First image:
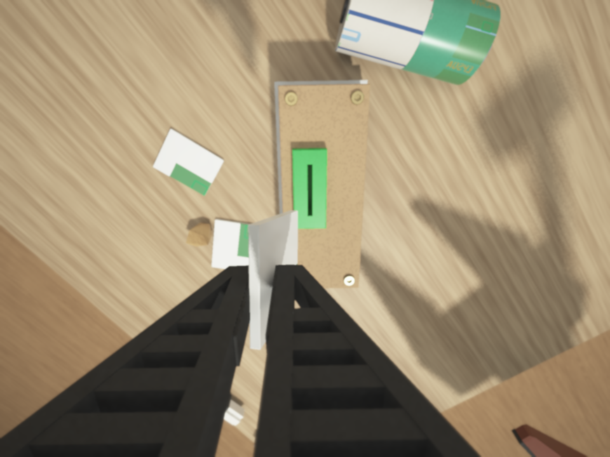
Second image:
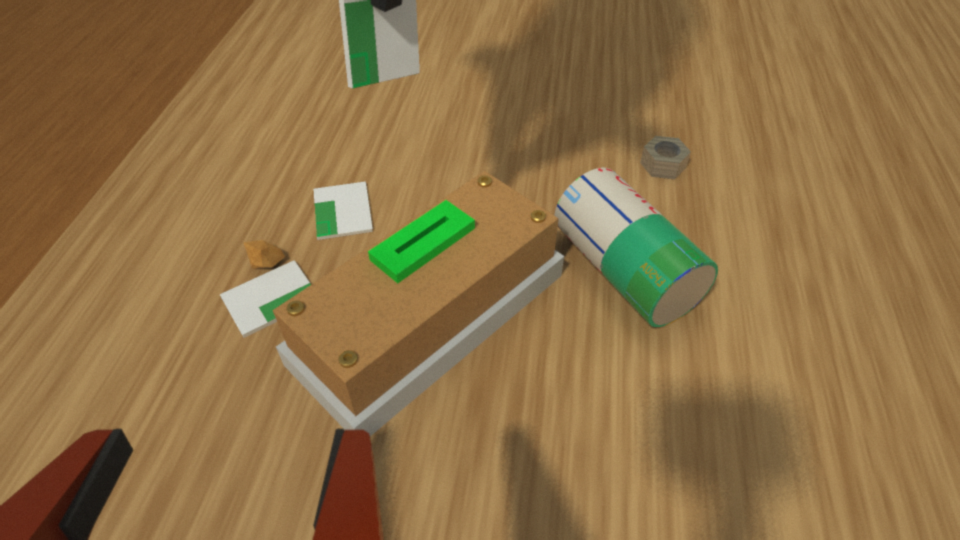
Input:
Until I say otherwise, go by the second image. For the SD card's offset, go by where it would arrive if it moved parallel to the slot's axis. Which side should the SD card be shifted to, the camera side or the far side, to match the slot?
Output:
The camera side, 3.7 mm.
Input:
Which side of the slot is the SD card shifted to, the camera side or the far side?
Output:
The far side, 3.7 mm.
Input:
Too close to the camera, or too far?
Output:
Too far.
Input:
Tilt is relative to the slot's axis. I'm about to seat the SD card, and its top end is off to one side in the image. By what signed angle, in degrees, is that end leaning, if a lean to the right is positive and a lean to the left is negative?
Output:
3°
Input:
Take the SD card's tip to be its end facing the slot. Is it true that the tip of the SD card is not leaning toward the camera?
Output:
No
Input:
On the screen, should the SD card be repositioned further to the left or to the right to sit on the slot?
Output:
It should be repositioned further to the right.
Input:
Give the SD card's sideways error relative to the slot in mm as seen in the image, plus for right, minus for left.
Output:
-6.1 mm
